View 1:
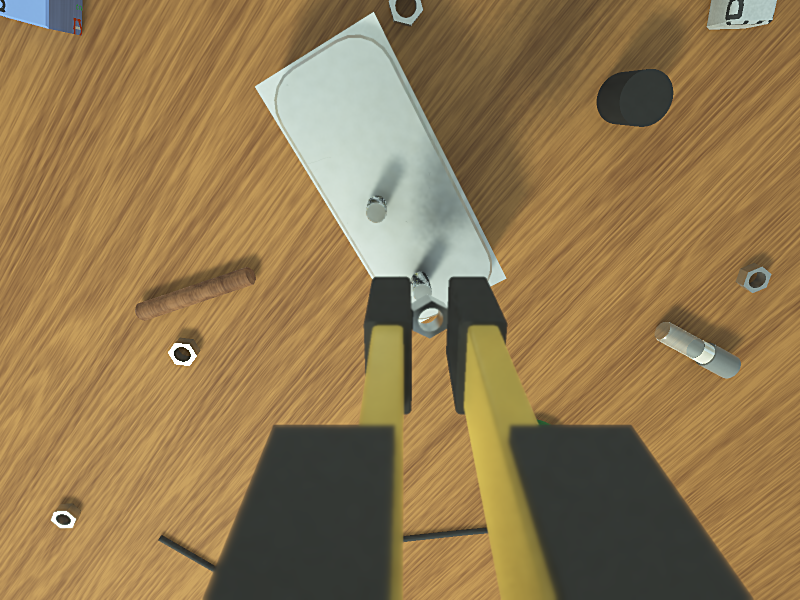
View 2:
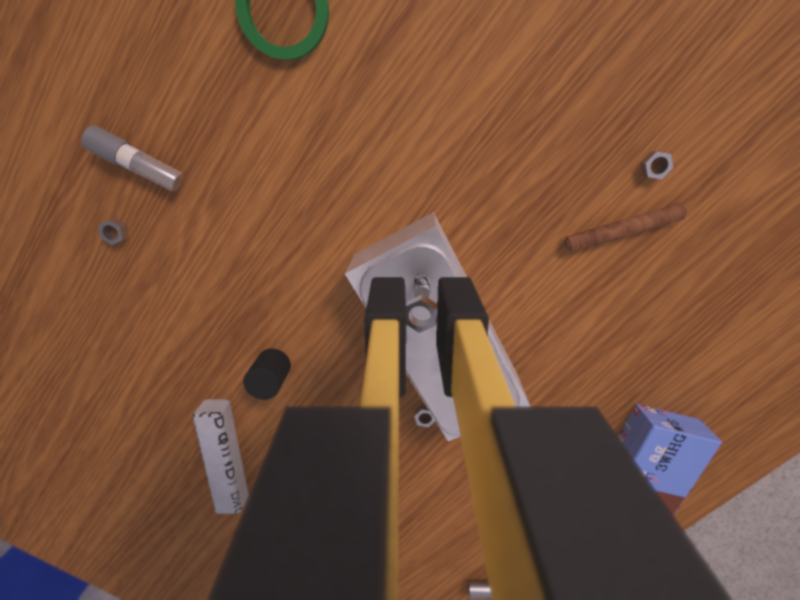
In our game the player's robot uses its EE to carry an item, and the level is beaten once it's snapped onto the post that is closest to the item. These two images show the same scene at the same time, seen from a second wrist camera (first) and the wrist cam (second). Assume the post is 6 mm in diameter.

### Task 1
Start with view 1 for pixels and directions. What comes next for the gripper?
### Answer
Swing the item's rear end 8.8° left and 2.9° toward the camera, pivoting on its leading end. Then slide it straight on.
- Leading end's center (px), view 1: x=426, y=312
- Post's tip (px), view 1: x=422, y=293
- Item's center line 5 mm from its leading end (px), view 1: x=430, y=319
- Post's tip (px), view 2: x=421, y=293
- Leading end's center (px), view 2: x=422, y=310
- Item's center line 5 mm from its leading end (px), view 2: x=419, y=316
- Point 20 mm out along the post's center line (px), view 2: x=422, y=316
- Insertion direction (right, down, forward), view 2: [0.04, -0.37, 0.93]
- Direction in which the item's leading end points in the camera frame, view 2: [0.20, -0.34, 0.92]
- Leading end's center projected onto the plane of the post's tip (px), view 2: x=421, y=293
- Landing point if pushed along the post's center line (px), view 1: x=422, y=292
